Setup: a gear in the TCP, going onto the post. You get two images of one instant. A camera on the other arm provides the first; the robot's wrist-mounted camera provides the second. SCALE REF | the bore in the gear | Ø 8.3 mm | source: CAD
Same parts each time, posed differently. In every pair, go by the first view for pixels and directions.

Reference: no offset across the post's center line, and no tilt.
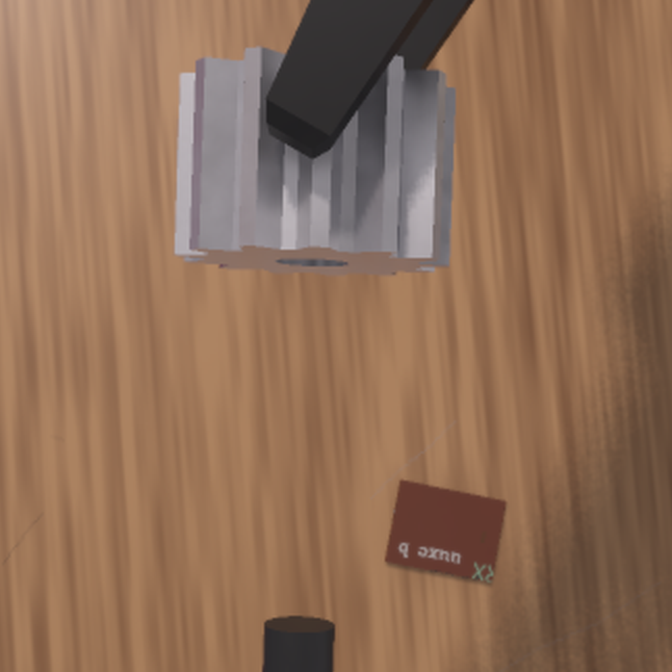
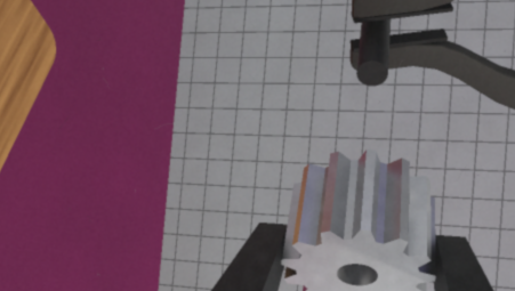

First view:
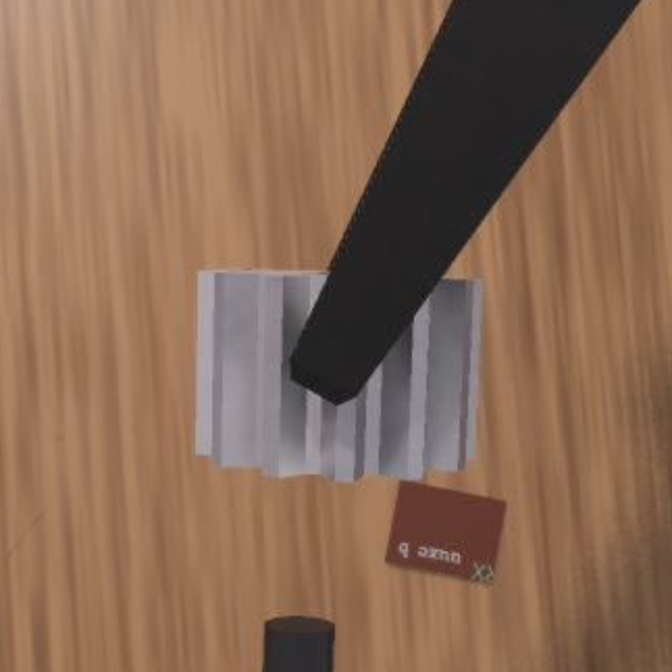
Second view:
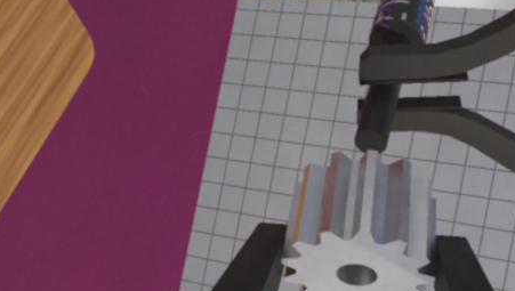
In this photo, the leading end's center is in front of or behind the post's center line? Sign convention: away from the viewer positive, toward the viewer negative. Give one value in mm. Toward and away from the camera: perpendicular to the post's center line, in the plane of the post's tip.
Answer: -2.1
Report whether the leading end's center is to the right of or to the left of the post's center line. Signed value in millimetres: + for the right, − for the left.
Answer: 3.2
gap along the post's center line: 19.7 mm

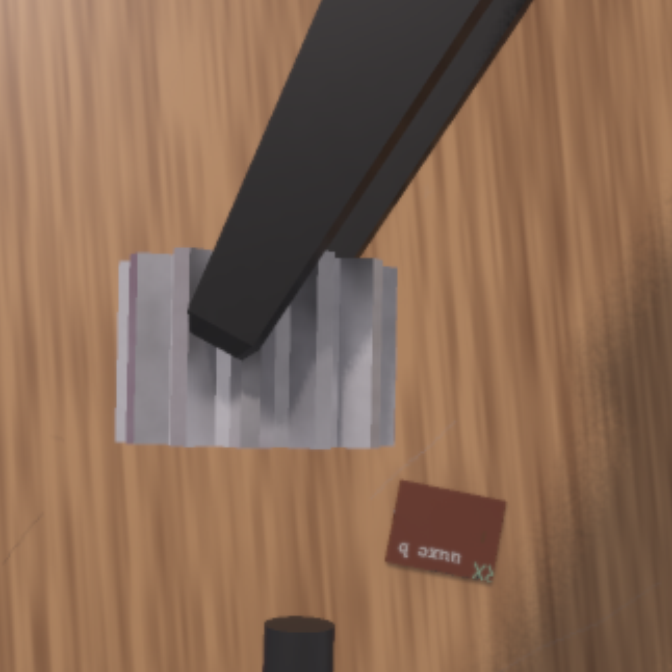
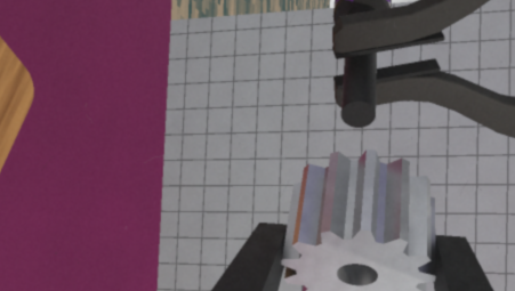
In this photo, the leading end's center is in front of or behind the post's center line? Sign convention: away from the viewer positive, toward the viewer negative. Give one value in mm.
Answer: -1.4
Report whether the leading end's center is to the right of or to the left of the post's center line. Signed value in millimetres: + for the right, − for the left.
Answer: -5.5
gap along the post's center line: 20.3 mm

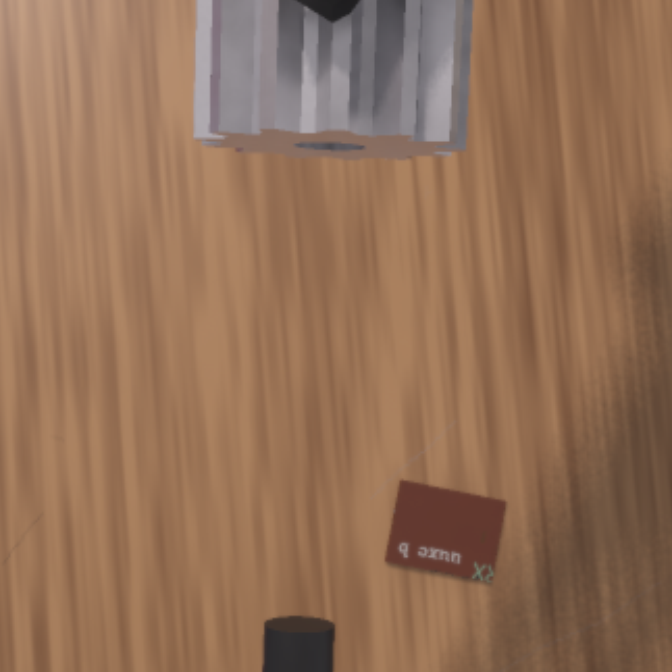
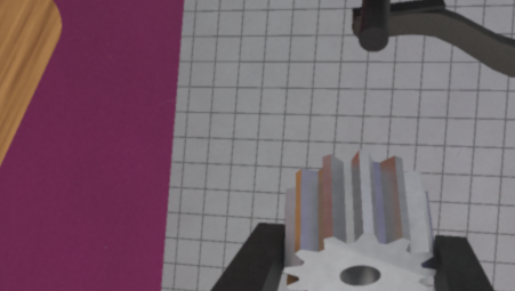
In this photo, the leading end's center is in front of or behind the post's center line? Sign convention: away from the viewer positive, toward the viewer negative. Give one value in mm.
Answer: 1.3
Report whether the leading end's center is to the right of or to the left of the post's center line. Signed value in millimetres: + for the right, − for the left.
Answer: 1.5
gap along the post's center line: 54.0 mm
